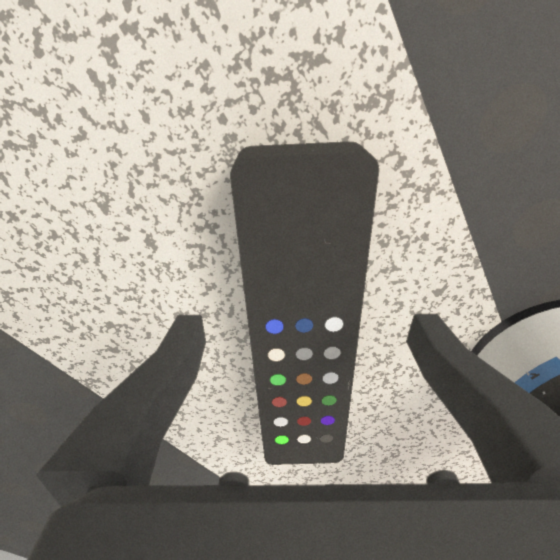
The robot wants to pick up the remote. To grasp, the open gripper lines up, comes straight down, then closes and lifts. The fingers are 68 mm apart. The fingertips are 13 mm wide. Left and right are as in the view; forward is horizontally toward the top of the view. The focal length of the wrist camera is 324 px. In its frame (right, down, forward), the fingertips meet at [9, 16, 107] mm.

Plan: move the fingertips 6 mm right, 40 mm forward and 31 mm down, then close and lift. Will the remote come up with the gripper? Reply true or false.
true

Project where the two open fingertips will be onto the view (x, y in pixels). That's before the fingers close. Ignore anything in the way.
[222, 180] and [420, 180]
